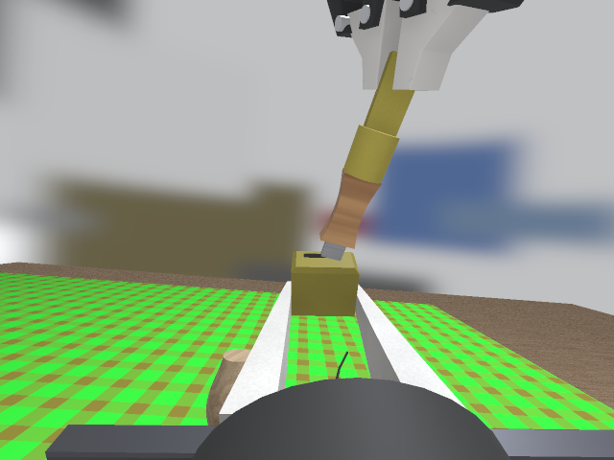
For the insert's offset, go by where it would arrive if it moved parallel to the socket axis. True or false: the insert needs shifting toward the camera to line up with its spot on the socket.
False
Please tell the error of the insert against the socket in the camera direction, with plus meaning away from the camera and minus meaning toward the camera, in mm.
-4.8 mm
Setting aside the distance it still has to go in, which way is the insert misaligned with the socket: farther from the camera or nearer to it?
Nearer
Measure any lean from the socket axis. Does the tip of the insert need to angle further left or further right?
Further right
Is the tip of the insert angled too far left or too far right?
Too far left
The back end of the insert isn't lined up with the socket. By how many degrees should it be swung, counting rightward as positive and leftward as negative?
-15°
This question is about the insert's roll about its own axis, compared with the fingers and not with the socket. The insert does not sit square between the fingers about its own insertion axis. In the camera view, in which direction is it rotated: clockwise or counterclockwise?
Clockwise
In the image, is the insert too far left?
No
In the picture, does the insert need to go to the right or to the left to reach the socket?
It needs to go to the left.
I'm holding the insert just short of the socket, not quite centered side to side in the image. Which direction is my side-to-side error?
Rightward.
